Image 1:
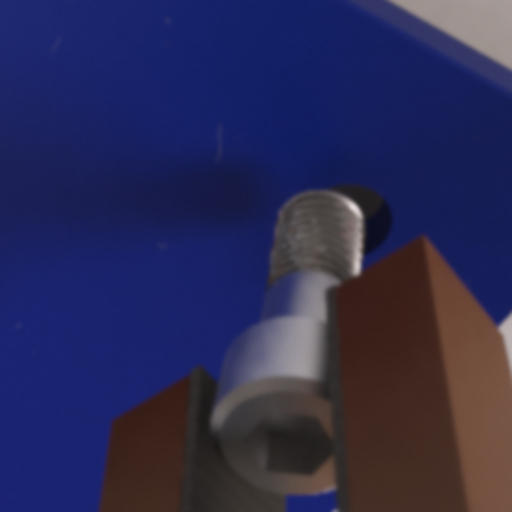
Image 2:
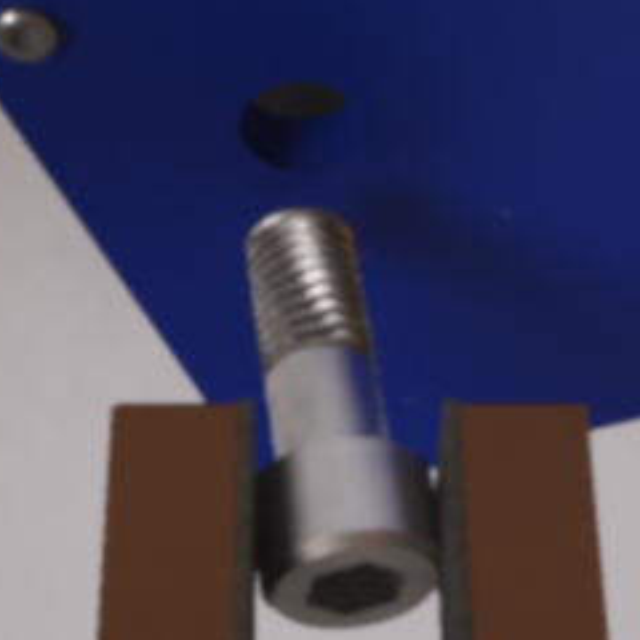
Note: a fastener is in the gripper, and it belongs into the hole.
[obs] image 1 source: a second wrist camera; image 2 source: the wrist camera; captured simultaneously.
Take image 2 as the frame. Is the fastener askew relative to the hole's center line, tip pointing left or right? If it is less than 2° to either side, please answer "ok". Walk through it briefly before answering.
Tip at [298, 239]
20 mm back along its center line: [336, 471]
If it were straight, that would be at [297, 458]
The difference has a component of 39.0 px right
At about 15.0 px/mm, that's 39.0 / 15.0 = 2.6 mm
Its back end leans asin(2.6 / 20) = 7° that way, so its tip points left
=> Left
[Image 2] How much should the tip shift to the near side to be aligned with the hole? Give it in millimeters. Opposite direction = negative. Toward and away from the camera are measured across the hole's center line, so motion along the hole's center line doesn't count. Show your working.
Image 2: tip at [298, 239], hole at [300, 127]
Image 1: tip at [321, 223], hole at [346, 222]
Let g be the gap along the axis, d the offset away from image 2's camera, and s the offset to the right in image 2
s ≈ -0.1 mm
In image 2 it looks 8.1 mm out along the axis: 0.68 g + 0.73 d = 8.1
In image 1 it looks -0.3 mm out along the axis: 0.58 g - 0.73 d + 0.37 s = -0.3
Solving: g = 6.2 mm, d = 5.3 mm
=> +5.3
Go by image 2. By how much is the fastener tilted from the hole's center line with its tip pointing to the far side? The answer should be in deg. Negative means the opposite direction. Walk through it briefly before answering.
If it were straight, the fastener would be seen about 46° from end-on
It's seen about 52° from end-on
Its back end leans 52 - 46 = 6° to the far side, so its tip points to the near side
=> -6
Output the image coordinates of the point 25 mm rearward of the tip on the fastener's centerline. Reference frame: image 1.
[295, 408]
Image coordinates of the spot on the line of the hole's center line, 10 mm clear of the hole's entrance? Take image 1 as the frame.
[356, 285]
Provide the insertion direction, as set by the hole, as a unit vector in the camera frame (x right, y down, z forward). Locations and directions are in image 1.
[-0.06, -0.60, 0.80]
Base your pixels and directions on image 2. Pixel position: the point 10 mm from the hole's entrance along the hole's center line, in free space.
[300, 227]
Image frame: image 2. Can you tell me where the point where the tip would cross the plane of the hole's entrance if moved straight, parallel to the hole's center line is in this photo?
[298, 179]
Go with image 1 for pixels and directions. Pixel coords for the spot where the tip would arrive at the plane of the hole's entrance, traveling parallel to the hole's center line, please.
[316, 185]
